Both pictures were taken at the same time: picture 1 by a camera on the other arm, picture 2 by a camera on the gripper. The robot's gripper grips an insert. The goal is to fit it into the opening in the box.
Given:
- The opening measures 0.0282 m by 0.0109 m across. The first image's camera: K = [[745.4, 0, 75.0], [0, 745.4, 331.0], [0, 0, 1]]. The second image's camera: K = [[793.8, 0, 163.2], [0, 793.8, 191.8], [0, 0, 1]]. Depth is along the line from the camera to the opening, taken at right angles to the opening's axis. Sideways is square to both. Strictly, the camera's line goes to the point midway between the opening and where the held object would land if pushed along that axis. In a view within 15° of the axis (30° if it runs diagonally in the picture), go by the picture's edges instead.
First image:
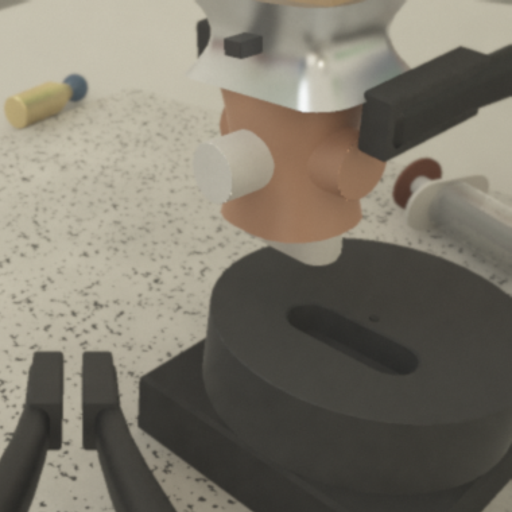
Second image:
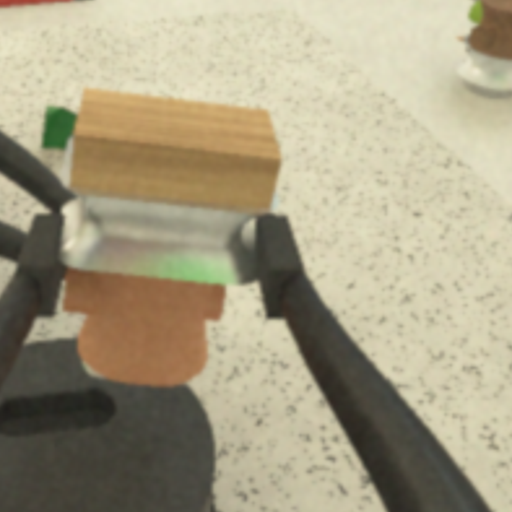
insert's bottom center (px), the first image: (288, 241)
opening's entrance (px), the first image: (350, 336)
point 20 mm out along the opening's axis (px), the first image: (371, 250)
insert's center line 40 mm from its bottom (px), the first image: (295, 43)
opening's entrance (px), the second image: (53, 411)
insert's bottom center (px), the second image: (139, 369)
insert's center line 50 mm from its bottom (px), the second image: (170, 170)
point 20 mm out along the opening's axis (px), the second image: (50, 348)
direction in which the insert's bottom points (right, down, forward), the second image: [-0.13, 0.86, 0.49]
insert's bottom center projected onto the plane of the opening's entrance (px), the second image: (138, 408)
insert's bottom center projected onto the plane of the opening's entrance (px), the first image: (279, 293)
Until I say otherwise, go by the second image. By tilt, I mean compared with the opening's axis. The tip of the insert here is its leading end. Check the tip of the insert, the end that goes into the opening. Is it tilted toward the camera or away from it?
Toward the camera
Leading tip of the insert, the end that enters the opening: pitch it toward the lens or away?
Away
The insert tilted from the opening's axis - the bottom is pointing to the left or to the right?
left
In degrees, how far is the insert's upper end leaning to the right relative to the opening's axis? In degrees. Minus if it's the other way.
6
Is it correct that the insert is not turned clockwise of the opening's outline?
No
